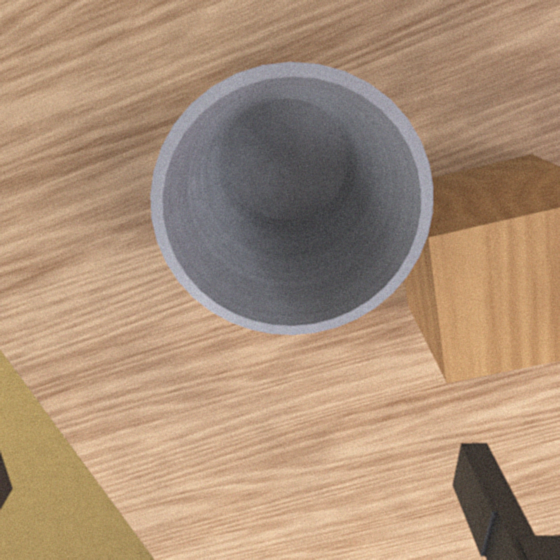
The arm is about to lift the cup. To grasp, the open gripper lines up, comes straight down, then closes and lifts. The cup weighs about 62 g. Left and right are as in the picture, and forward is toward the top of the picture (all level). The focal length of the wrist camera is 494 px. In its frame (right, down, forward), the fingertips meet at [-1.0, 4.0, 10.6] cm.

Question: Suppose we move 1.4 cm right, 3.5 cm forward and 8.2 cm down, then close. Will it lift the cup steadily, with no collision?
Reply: Yes
